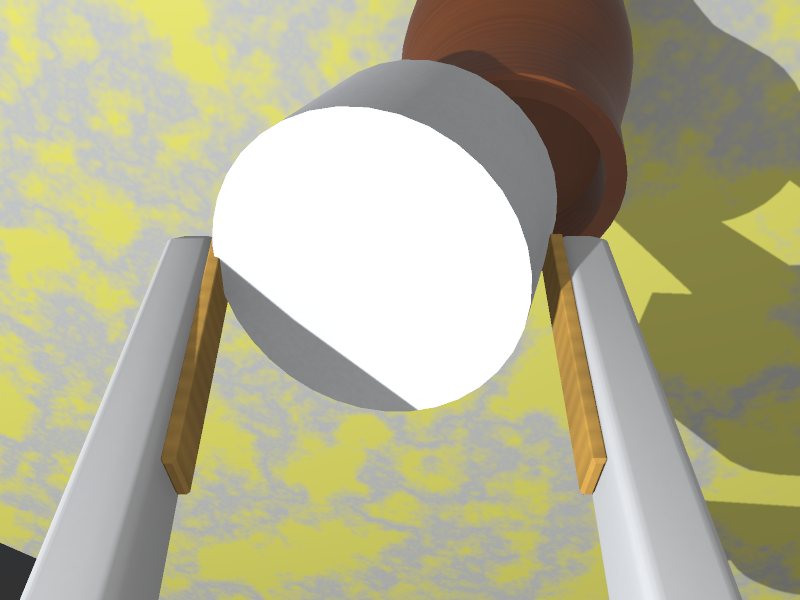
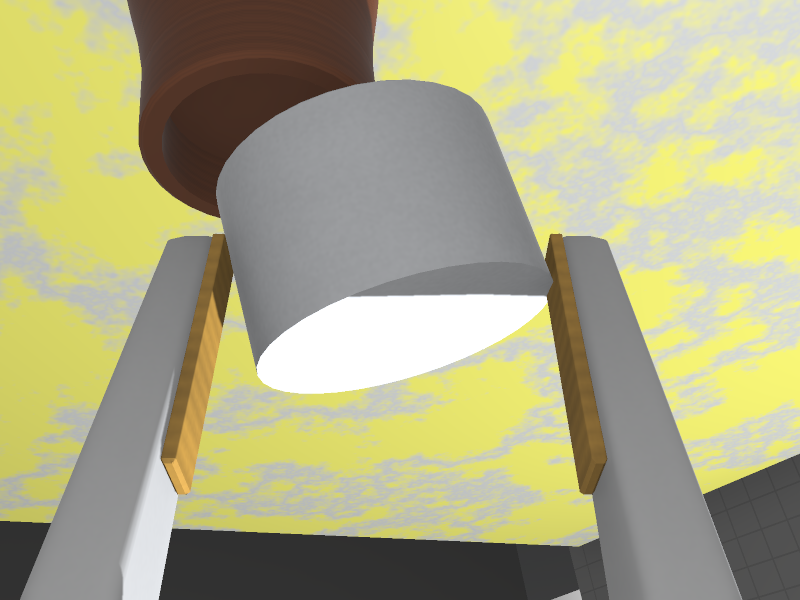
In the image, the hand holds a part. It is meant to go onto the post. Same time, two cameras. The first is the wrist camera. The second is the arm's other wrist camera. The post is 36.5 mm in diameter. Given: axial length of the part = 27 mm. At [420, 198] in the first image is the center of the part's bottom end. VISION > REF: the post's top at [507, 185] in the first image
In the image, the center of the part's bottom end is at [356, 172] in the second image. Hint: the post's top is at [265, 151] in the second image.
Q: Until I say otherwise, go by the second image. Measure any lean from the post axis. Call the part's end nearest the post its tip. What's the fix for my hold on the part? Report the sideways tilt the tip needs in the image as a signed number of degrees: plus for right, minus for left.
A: 9°

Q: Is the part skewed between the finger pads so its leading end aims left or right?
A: Left

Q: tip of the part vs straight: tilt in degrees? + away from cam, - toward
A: -10°

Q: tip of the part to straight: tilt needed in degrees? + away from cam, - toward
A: +10°

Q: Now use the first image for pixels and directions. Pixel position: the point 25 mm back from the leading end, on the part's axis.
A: [368, 267]

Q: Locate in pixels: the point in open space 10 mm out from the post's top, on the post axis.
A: [505, 220]

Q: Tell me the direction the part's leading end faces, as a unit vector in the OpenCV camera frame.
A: [0.28, -0.46, 0.84]

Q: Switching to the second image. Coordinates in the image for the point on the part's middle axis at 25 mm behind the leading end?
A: [404, 324]

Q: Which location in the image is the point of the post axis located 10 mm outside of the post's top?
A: [268, 201]

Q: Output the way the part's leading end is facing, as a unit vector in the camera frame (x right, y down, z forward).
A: [-0.28, -0.89, 0.36]

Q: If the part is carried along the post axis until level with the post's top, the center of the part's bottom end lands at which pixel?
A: [352, 143]

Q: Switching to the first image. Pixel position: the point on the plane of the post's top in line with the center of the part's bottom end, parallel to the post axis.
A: [424, 178]

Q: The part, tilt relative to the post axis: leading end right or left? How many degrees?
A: Right, 9°

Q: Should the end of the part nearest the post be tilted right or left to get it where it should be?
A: left
